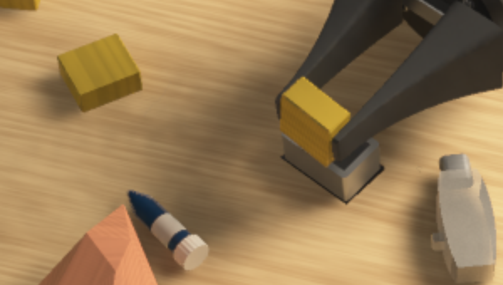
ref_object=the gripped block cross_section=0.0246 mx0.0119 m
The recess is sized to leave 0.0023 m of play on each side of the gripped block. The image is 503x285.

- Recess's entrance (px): [330, 138]
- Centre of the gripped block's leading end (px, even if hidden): [313, 140]
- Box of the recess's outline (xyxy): [289, 107, 370, 171]
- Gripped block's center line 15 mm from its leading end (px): [314, 121]
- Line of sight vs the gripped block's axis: 29°
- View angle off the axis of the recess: 35°
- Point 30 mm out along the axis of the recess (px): [326, 94]
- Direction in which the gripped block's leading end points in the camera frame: [-0.06, 0.45, 0.89]
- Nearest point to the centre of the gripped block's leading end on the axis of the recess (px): [328, 121]
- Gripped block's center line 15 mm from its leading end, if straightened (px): [310, 118]
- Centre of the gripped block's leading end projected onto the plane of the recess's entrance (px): [314, 157]
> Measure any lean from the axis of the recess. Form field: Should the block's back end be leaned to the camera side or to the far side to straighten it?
The back end should be leaned 6° to the far side.
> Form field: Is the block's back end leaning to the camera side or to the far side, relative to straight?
The back end leans 6° to the camera side.
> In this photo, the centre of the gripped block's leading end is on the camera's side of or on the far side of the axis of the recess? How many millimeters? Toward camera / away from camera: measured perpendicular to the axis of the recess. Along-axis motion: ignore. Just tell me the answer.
8 mm to the camera's side
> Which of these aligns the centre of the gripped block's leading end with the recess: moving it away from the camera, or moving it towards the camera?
Away
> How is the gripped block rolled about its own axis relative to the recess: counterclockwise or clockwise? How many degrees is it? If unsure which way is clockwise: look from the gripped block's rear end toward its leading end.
0°
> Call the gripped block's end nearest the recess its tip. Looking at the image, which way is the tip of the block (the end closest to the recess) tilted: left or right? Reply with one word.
left
